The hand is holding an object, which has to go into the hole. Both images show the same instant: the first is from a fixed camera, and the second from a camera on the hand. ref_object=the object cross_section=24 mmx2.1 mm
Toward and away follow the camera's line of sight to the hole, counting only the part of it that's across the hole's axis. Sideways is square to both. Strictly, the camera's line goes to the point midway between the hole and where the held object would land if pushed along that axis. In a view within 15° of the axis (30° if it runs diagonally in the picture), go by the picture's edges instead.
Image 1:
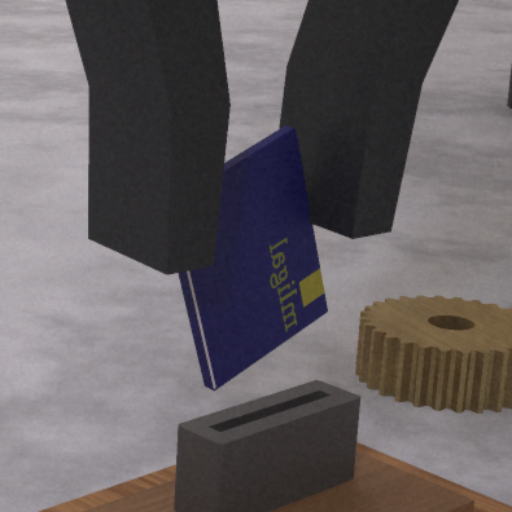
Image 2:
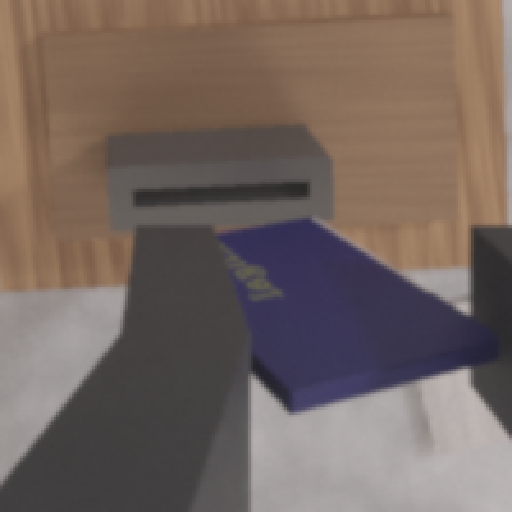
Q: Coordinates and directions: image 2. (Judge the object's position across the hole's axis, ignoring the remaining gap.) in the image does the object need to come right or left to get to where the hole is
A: right
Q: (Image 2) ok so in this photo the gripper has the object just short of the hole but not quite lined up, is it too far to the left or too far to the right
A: too far to the left
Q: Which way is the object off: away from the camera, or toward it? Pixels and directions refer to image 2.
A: away
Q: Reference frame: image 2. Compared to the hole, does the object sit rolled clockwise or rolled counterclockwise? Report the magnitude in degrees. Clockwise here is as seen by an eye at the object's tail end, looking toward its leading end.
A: Clockwise, 3 degrees
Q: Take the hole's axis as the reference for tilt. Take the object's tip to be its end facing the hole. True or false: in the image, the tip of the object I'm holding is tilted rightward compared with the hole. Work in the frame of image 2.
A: False
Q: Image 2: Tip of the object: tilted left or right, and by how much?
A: Left by 19°
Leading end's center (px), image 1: (267, 349)
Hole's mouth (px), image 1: (271, 410)
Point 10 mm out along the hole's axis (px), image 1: (275, 348)
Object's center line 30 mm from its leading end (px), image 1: (232, 176)
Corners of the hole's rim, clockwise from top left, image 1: (208, 426), (319, 390), (331, 395), (220, 432)
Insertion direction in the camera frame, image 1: [0.00, 0.96, 0.29]
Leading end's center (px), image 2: (231, 237)
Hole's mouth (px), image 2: (221, 194)
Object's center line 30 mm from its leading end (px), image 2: (390, 363)
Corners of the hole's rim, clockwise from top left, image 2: (132, 190), (309, 181), (310, 198), (133, 207)
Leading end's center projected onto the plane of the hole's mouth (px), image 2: (220, 207)
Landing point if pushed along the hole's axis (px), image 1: (263, 406)
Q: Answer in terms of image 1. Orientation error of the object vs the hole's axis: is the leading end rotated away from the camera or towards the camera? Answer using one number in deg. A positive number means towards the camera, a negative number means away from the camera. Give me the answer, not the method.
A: -16
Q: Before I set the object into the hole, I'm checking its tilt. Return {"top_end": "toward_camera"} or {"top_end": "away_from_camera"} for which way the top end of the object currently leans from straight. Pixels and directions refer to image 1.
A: {"top_end": "toward_camera"}
